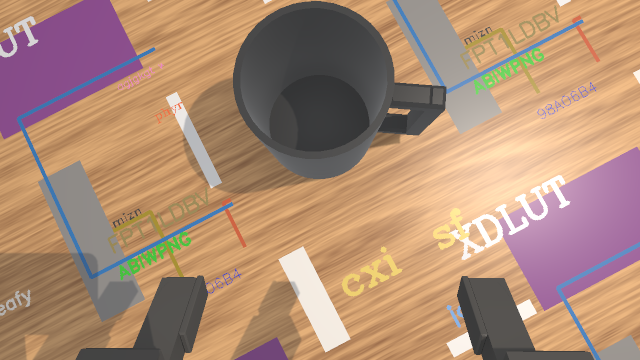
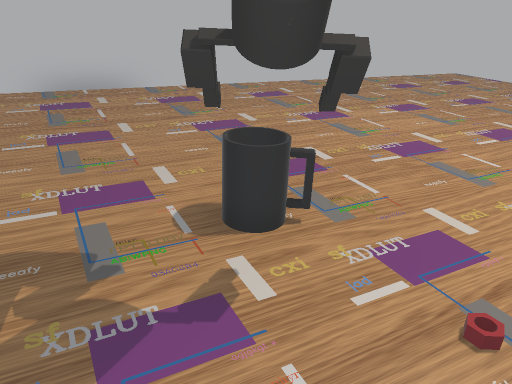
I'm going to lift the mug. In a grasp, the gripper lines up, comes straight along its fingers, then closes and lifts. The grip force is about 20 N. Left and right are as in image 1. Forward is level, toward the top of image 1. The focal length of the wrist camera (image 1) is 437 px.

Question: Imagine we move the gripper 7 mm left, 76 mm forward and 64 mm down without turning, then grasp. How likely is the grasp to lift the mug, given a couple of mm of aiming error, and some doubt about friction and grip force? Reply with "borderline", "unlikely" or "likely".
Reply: likely

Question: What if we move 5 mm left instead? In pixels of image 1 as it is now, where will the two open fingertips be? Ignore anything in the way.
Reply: [191, 284] and [444, 285]

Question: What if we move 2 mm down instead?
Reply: [208, 283] and [456, 284]

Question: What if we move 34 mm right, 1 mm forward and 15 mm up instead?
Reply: [304, 290] and [589, 290]

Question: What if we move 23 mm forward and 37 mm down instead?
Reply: [232, 215] and [431, 215]

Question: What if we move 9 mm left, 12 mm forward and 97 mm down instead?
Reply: [240, 237] and [391, 237]

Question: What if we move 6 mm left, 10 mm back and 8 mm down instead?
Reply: [193, 309] and [434, 310]

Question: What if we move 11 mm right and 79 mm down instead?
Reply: [271, 261] and [436, 262]

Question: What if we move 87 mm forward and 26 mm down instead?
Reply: [229, 61] and [433, 59]
